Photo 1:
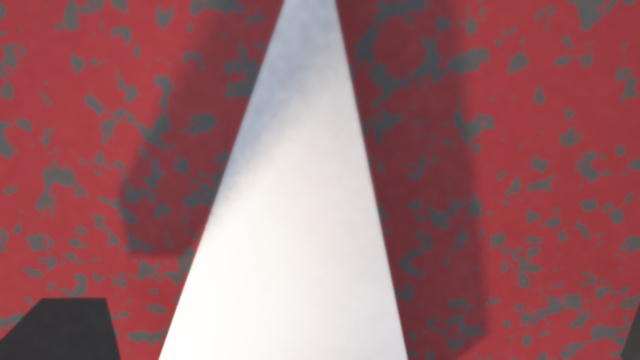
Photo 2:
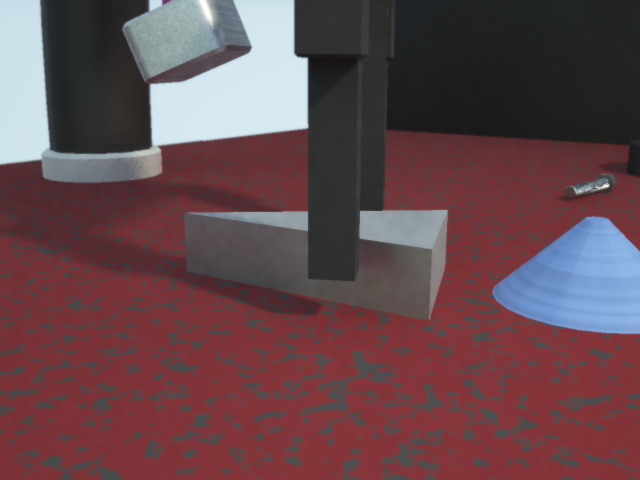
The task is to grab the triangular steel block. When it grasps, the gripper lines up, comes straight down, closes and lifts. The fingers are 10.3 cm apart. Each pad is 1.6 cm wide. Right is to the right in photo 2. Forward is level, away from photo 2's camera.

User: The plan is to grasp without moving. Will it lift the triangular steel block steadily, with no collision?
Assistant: Yes
